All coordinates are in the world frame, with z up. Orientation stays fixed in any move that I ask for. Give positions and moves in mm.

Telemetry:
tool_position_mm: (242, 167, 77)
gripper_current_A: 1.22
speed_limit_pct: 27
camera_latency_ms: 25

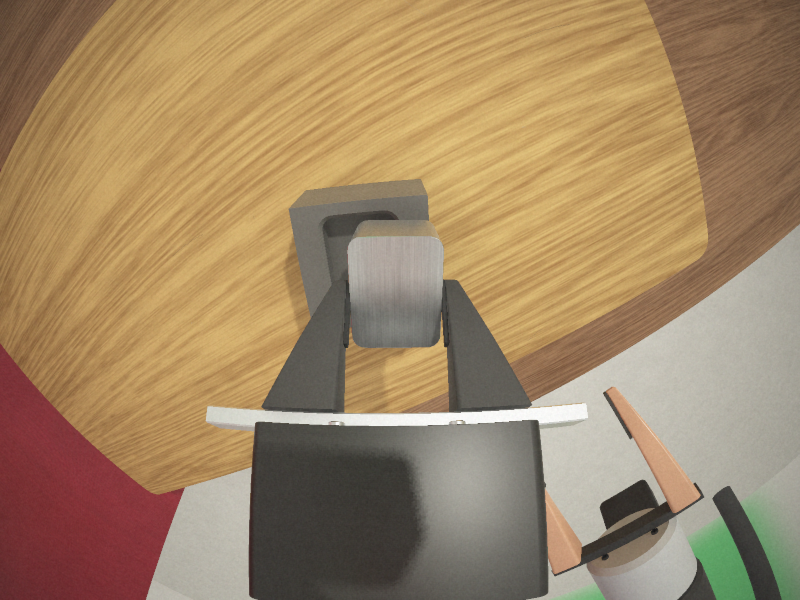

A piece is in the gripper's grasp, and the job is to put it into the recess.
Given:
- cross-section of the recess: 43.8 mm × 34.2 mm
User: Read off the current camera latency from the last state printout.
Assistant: 25 ms

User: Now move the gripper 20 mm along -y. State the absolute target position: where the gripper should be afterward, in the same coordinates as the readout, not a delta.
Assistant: (242, 147, 77)
